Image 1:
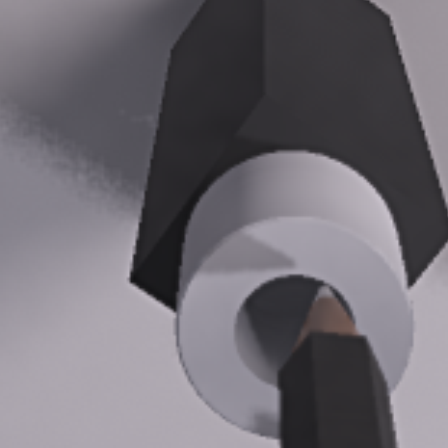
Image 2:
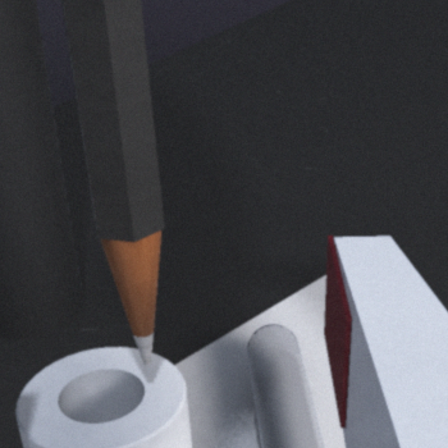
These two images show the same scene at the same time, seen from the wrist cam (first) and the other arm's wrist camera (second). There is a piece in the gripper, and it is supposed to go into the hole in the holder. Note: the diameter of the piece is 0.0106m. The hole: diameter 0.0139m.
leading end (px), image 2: x=147, y=363
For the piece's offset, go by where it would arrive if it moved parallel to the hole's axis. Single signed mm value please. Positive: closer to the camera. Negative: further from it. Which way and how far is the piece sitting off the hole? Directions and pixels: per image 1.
7.2
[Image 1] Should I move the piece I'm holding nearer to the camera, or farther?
I should move it farther.
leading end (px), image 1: x=324, y=289
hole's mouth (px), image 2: x=101, y=395
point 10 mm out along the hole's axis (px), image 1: x=296, y=367
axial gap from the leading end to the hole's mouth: 6.2 mm
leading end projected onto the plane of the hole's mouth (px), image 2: x=151, y=394
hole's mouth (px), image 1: x=295, y=333
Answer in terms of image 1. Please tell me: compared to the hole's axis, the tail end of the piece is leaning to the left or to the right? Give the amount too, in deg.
0.0°
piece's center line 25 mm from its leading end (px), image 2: x=128, y=220
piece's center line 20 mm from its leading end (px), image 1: x=331, y=360
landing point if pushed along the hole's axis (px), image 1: x=322, y=270
